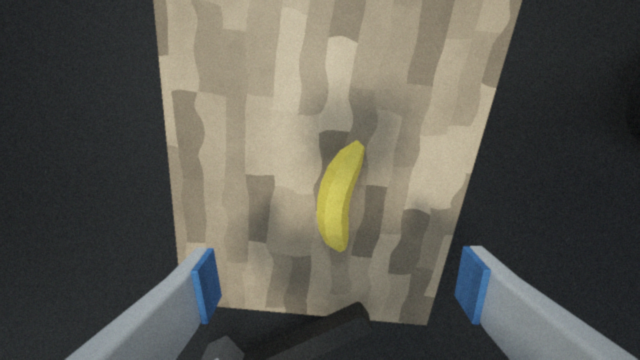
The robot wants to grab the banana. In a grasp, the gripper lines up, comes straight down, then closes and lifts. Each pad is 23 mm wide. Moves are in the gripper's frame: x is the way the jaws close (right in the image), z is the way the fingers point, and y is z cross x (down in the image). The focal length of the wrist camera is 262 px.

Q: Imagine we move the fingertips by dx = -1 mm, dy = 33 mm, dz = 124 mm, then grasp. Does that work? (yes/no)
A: yes

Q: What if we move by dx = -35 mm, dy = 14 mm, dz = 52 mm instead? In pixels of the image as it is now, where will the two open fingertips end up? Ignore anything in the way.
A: (197, 234) and (353, 233)

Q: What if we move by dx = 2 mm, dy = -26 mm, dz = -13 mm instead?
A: (195, 232) and (496, 229)

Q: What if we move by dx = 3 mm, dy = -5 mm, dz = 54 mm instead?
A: (258, 203) and (419, 202)

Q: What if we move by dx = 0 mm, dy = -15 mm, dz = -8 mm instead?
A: (203, 252) and (476, 250)
